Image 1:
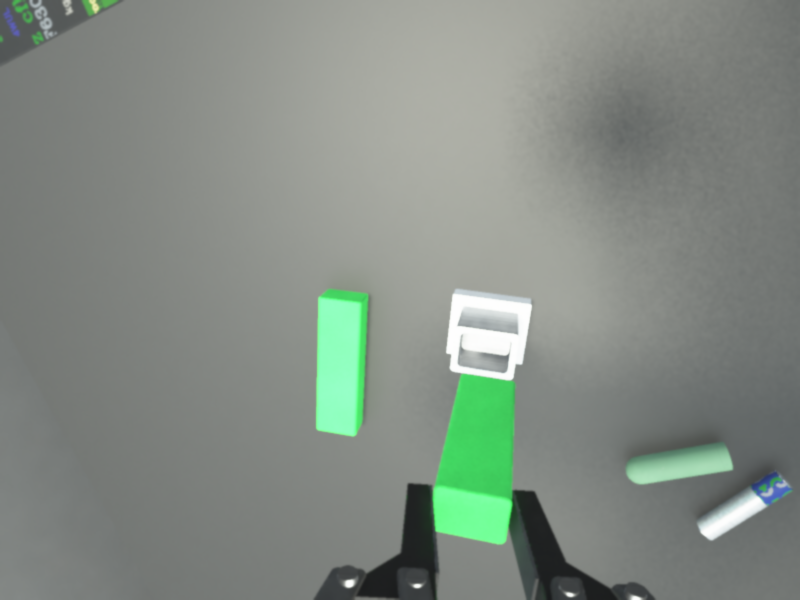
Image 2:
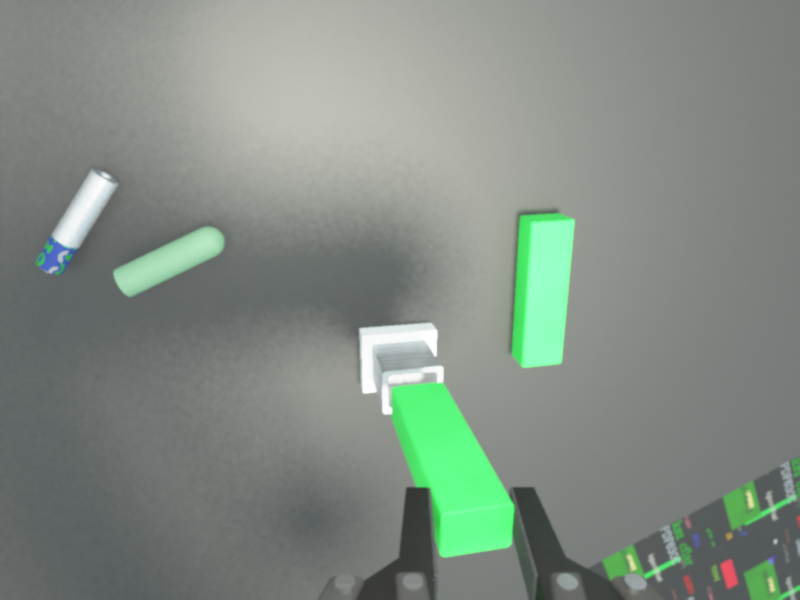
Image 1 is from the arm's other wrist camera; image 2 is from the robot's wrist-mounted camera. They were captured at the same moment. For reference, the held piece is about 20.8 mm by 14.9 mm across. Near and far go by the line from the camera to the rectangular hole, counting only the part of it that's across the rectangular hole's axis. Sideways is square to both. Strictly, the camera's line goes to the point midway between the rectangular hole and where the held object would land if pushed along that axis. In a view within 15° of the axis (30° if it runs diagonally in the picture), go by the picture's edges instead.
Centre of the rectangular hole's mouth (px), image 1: [483, 353]
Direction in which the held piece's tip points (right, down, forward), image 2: [-0.20, -0.34, 0.92]
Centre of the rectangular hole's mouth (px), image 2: [412, 390]
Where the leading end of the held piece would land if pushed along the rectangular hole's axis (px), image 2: [405, 375]
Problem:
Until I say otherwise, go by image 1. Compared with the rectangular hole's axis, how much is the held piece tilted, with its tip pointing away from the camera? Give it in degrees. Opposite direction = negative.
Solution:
0
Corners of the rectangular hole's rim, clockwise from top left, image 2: [388, 376], [437, 371], [436, 403], [388, 408]
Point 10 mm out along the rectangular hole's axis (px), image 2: [418, 401]
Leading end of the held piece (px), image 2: [417, 401]
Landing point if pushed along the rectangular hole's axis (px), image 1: [489, 370]
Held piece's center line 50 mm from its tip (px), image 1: [475, 469]
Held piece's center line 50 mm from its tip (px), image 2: [454, 482]
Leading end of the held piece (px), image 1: [485, 394]
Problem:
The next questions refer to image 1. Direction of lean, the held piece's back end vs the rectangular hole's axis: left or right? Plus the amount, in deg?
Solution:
0 deg
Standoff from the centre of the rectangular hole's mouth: 21.6 mm
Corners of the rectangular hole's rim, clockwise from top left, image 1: [460, 332], [512, 340], [506, 373], [456, 366]
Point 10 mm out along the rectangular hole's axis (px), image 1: [482, 363]
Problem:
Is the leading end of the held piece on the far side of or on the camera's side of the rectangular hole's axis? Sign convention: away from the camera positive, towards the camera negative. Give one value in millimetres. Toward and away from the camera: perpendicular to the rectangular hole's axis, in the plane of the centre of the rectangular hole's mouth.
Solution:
7.3
